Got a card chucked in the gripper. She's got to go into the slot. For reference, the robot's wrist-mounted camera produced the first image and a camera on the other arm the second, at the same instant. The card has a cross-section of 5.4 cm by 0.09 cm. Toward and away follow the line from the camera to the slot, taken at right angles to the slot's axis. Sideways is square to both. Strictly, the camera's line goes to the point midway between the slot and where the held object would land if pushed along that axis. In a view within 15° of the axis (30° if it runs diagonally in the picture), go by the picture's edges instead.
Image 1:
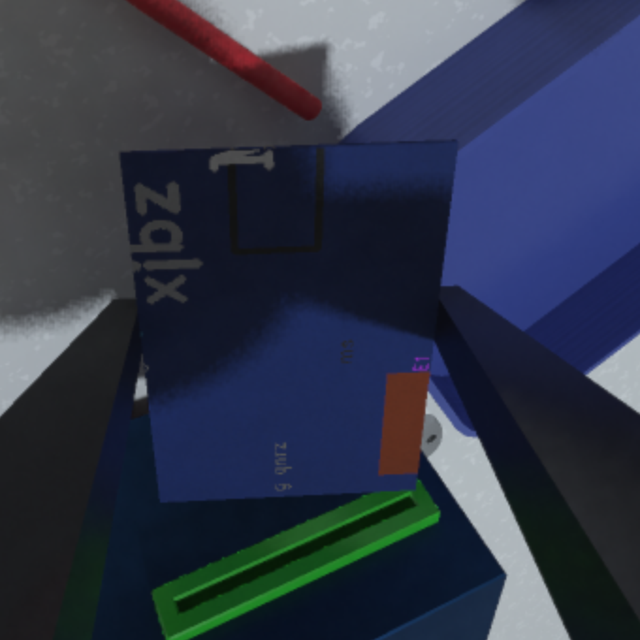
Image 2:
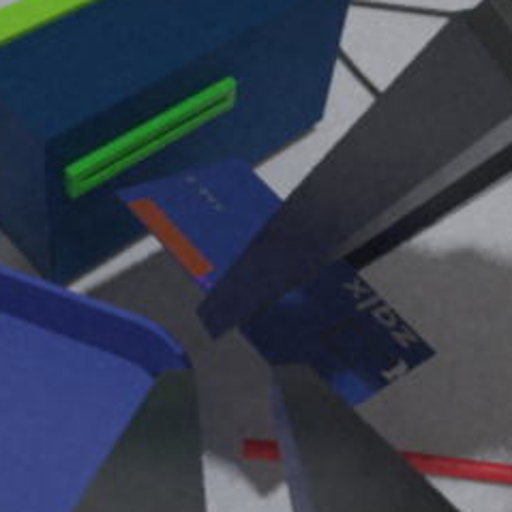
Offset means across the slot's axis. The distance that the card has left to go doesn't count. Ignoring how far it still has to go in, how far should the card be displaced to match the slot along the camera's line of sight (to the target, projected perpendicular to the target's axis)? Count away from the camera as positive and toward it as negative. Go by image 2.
-5.5 mm
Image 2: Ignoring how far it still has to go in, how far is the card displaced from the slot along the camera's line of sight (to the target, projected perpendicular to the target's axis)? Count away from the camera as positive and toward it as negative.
+5.5 mm
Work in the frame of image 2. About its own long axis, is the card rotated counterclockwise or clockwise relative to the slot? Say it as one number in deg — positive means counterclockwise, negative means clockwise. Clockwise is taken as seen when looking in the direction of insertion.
-21
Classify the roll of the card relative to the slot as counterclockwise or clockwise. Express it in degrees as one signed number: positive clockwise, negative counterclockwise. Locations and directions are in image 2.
21
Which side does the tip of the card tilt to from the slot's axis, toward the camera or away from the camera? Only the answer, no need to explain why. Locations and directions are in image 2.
toward
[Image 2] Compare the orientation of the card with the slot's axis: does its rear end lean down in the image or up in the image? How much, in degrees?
down, 3 degrees
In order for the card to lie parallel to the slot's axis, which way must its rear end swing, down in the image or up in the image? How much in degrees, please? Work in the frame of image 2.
up, 3 degrees
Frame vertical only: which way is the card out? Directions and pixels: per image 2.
Toward the bottom
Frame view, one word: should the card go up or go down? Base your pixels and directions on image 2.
up
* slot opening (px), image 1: [301, 549]
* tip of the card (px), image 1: [288, 494]
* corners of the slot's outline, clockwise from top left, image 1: [175, 599], [409, 494], [416, 503], [179, 611]
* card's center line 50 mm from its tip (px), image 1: [289, 316]
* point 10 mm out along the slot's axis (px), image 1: [302, 523]
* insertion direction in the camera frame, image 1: [0.01, 0.83, 0.55]
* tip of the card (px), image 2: [181, 173]
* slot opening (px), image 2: [158, 138]
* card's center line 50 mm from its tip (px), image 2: [293, 290]
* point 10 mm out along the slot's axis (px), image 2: [179, 157]
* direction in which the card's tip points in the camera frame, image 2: [-0.63, -0.64, 0.43]
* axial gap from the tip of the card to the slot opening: 10.8 mm
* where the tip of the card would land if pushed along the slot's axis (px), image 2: [158, 152]
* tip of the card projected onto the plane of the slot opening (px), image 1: [287, 523]
